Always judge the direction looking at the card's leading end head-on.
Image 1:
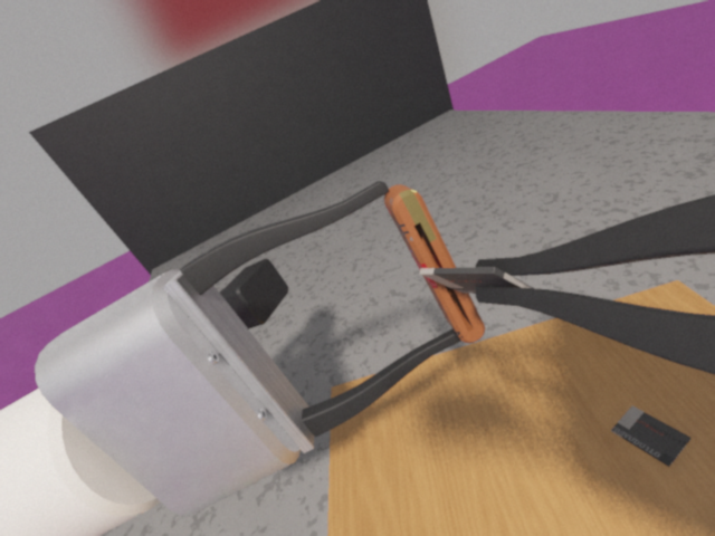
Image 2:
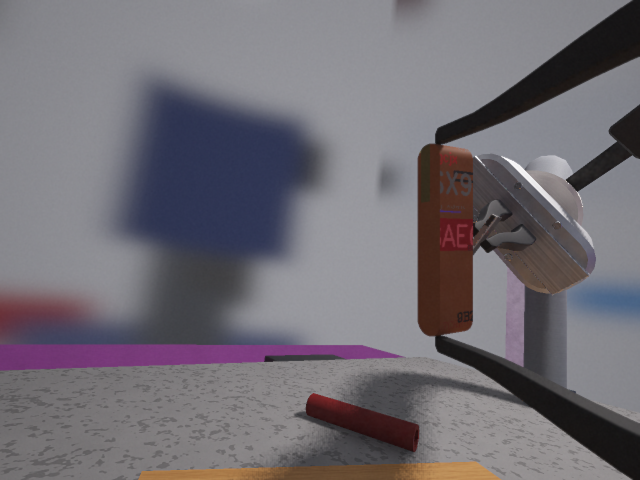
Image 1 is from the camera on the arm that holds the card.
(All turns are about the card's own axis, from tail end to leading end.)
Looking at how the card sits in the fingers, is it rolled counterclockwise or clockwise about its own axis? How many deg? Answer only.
17° counterclockwise
